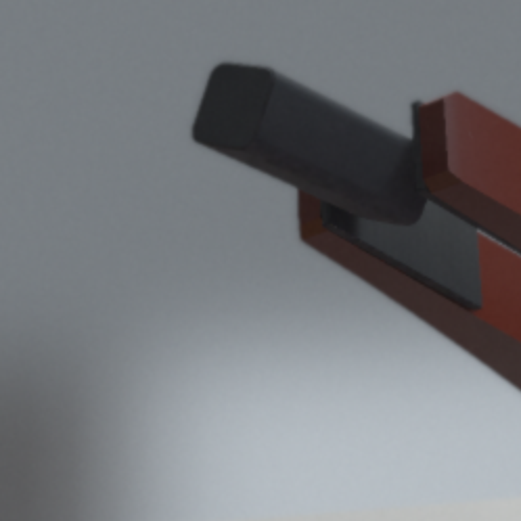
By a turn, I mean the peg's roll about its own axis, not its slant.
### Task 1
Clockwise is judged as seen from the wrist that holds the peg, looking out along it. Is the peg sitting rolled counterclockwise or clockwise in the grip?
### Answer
Counterclockwise
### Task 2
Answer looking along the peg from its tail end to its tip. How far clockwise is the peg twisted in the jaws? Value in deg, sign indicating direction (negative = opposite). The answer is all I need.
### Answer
-28.1
